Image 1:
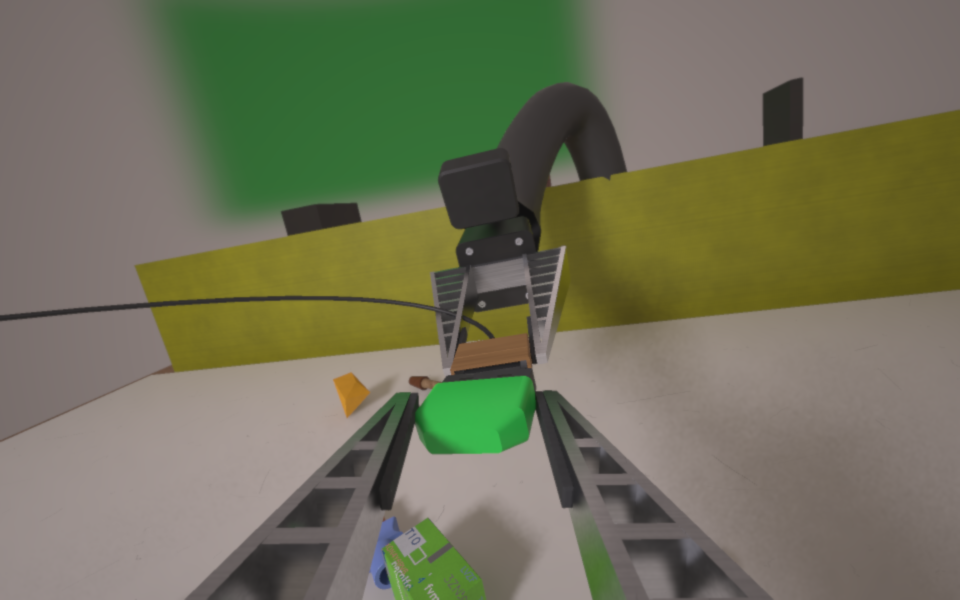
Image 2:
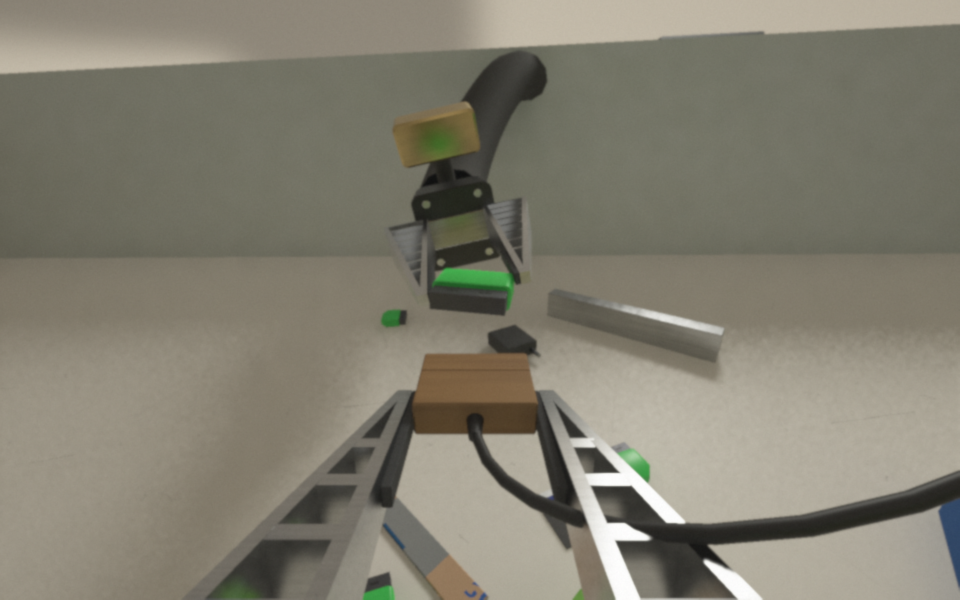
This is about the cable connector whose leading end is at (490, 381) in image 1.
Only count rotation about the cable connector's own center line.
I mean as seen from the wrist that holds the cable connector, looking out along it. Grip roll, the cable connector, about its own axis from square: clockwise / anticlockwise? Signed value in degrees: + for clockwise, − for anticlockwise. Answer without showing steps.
-13
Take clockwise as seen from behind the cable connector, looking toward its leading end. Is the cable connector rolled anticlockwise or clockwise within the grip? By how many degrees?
13 deg anticlockwise
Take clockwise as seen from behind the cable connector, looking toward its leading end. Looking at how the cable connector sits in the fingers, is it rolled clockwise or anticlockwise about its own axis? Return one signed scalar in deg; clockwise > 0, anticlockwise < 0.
-13
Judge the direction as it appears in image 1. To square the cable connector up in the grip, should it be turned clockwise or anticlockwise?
clockwise
